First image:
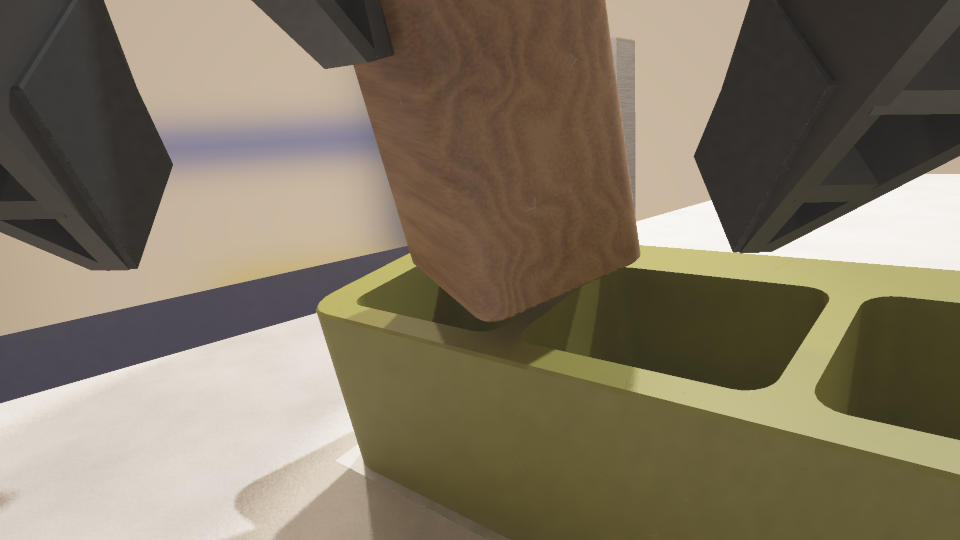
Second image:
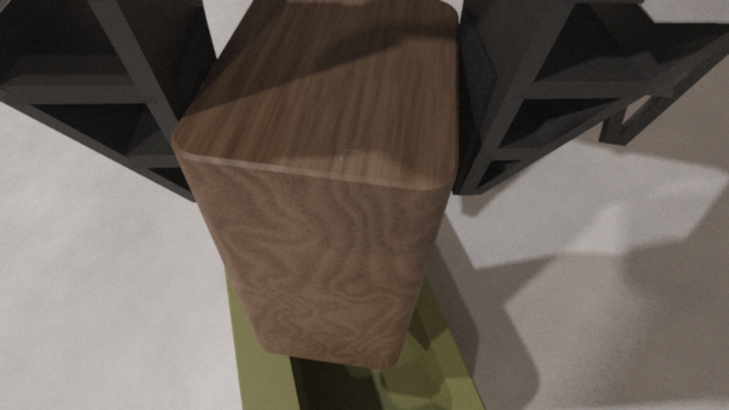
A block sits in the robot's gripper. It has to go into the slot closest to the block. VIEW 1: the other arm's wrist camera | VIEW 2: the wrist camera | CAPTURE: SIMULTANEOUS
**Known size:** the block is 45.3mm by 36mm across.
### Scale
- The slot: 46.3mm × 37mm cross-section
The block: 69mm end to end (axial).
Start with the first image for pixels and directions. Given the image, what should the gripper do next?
Swing the block's tail end 2° right and 3° away from the camera, pivoting on its tip. Twist it 25° counterclockwise, as seen from its tail end. Shift the block 12.2 mm left and 11.6 mm away from the camera. Then push it straight in.
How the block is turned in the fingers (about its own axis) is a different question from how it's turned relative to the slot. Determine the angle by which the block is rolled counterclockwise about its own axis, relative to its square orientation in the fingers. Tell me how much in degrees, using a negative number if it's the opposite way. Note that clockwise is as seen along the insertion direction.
-12
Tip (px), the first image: (516, 259)
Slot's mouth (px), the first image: (467, 283)
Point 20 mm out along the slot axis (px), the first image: (449, 203)
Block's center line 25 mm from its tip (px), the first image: (491, 147)
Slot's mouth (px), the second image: (359, 347)
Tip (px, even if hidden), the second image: (340, 279)
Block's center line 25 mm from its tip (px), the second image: (340, 227)
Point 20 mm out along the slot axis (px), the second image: (356, 318)
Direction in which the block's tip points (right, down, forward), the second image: [-0.04, 0.61, 0.79]
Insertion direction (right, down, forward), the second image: [0.02, 0.60, 0.80]
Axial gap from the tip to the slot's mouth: 7.9 mm
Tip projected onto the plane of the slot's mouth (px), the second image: (342, 292)
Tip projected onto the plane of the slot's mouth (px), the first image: (522, 292)
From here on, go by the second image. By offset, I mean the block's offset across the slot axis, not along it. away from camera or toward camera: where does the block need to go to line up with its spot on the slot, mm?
toward camera, 16.6 mm
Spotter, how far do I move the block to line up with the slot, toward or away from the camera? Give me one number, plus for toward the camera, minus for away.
+16.6 mm
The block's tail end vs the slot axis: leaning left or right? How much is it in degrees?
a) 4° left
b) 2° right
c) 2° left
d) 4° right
d
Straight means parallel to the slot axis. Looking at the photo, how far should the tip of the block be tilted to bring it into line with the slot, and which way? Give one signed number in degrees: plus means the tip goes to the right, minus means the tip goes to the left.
4°
